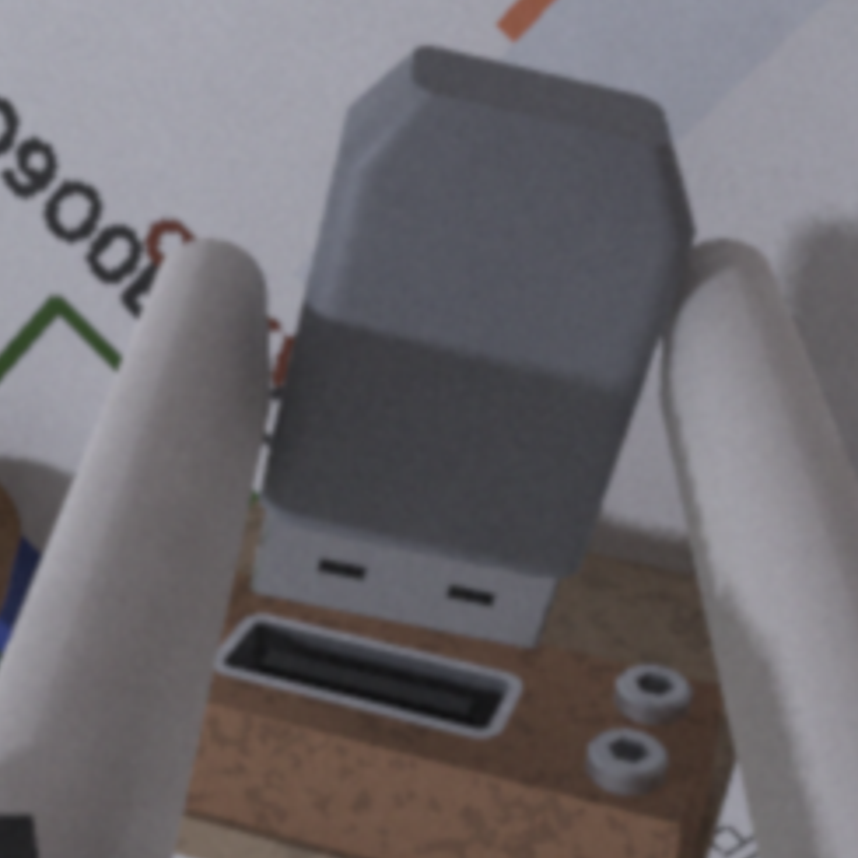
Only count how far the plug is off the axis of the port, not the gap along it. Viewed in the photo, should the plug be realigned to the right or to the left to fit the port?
Left
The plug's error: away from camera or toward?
Toward the camera.
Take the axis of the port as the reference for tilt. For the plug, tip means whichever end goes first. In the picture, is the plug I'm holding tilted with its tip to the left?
Yes
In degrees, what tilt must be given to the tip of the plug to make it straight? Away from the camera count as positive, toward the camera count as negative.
-7°
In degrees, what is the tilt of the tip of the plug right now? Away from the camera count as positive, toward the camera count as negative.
+7°
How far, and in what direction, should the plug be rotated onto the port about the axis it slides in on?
18 degrees clockwise
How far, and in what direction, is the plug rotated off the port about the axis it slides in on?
18 degrees counterclockwise
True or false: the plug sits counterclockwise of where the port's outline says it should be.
True.
